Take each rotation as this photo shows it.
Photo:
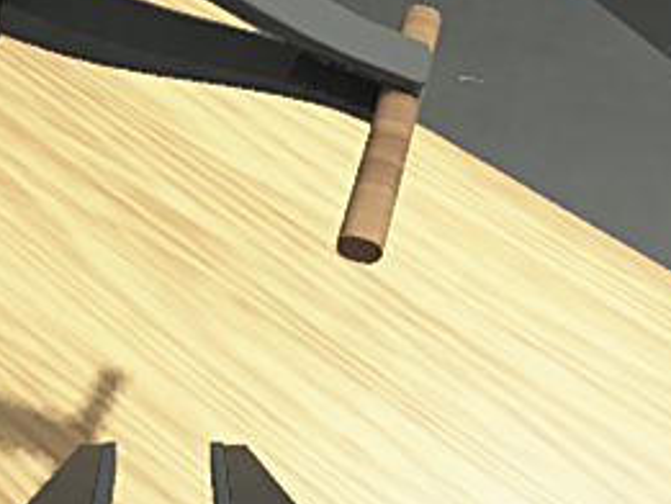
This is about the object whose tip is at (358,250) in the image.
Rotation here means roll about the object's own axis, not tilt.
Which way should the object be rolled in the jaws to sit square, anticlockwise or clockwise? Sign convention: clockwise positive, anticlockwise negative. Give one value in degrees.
9
